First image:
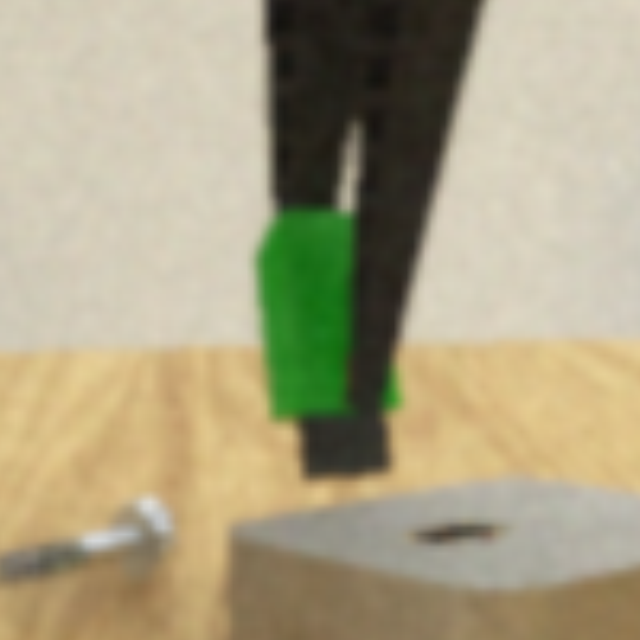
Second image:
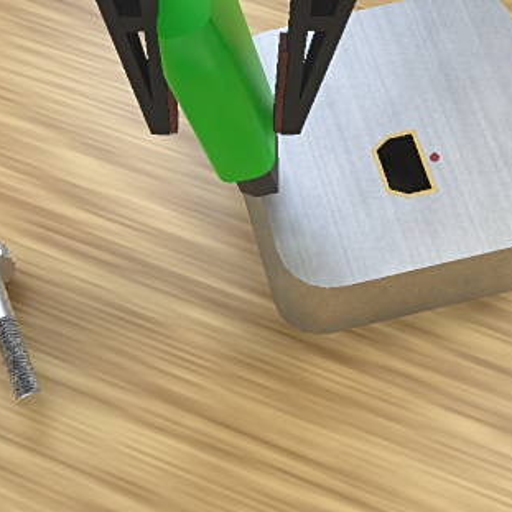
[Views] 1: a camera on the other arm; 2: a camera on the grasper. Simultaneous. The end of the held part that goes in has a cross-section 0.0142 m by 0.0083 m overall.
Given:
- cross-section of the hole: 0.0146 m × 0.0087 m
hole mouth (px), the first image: (455, 532)
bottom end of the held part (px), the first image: (343, 477)
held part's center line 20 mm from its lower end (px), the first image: (329, 353)
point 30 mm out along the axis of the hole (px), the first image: (453, 331)
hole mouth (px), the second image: (402, 165)
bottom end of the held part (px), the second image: (260, 169)
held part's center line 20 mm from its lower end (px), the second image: (229, 100)
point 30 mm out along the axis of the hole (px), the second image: (437, 54)
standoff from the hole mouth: 4.3 mm
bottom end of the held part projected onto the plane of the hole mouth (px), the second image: (259, 181)
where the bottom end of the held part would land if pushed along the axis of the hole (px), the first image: (344, 503)

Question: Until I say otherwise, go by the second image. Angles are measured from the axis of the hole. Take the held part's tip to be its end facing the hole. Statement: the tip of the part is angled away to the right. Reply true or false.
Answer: true

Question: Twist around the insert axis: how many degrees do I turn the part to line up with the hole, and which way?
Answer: 14°, counterclockwise

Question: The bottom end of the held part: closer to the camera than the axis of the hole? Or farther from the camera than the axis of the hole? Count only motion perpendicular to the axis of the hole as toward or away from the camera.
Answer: closer

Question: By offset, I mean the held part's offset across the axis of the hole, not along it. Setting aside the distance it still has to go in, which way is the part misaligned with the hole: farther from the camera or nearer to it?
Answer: Nearer
